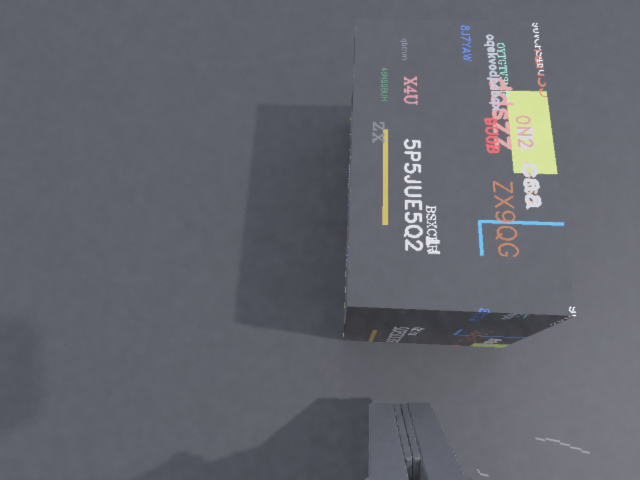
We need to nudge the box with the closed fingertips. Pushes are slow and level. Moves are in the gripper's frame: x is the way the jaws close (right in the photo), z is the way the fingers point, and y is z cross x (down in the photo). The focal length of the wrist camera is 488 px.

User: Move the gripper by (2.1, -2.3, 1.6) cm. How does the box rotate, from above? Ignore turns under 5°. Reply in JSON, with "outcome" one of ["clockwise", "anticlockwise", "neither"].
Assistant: {"outcome": "anticlockwise"}

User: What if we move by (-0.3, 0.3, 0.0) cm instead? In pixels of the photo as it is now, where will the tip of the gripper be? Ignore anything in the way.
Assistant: (388, 432)
